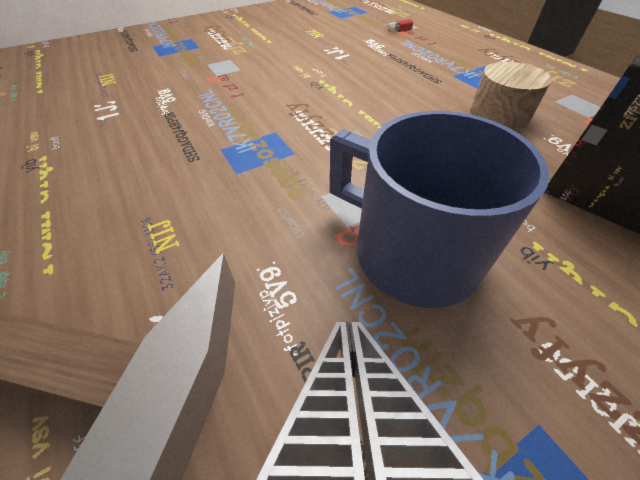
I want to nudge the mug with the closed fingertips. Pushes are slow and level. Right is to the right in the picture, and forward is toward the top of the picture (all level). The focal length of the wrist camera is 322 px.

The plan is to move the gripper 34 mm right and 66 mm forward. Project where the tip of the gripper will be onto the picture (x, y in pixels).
[401, 221]

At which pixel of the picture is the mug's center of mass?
[421, 214]

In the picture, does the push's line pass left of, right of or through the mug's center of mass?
Left of it

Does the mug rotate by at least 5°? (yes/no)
yes

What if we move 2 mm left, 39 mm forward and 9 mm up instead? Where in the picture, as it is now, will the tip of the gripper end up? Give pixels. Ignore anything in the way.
[341, 249]

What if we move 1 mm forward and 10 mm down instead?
[346, 339]

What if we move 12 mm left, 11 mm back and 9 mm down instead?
[319, 367]

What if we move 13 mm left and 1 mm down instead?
[317, 334]

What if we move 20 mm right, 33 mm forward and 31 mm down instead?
[377, 300]

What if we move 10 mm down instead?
[346, 343]

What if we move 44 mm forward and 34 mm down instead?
[340, 287]

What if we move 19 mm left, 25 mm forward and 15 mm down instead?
[306, 300]
